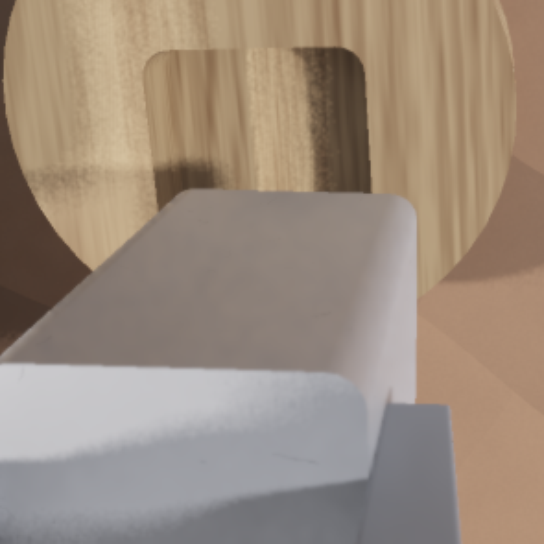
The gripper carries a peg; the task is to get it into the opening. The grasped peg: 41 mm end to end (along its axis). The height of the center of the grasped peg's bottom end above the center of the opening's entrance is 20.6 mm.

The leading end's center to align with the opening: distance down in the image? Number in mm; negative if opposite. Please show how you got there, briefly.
Leading end at [295, 306], opening at [260, 156]
Gap along the axis ≈ 20.6 mm
Pushed straight in, it lands at [327, 243]
Its miss has a component of 86.6 px down in the image
Scale that way ≈ 6.32 px/mm
Offset = 86.6 / 6.32 = 13.7 mm
Final answer: -13.7

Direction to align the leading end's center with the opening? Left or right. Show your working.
Leading end at [295, 306], opening at [260, 156]
Gap along the axis ≈ 20.6 mm
Pushed straight in, it lands at [327, 243]
Its miss has a component of 62.5 px right
Scale that way ≈ 6.63 px/mm
Offset = 62.5 / 6.63 = 9.4 mm
Final answer: Left

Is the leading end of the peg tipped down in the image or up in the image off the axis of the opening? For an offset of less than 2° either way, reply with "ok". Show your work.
Leading end at [295, 306]
30 mm back along its center line: [221, 453]
If it were straight, that would be at [220, 453]
The difference has a component of 0.8 px up in the image
At about 9.42 px/mm, that's 0.8 / 9.42 = 0.1 mm
Its back end leans asin(0.1 / 30) = 0° that way
Final answer: ok

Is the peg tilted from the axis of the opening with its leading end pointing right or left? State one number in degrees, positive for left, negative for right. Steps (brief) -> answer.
Leading end at [295, 306]
30 mm back along its center line: [221, 453]
If it were straight, that would be at [220, 453]
The difference has a component of 1.7 px right
At about 10.6 px/mm, that's 1.7 / 10.6 = 0.2 mm
Its back end leans asin(0.2 / 30) = 0° that way
Final answer: 0

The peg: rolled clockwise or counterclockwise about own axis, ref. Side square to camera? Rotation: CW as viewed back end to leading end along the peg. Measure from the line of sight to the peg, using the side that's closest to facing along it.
Counterclockwise

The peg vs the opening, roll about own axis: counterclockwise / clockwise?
Clockwise
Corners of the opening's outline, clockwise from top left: [139, 50], [363, 45], [375, 257], [163, 260]
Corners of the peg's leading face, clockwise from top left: [168, 188], [417, 194], [415, 417], [181, 411]
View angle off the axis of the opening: 23°
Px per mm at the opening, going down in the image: 6.5
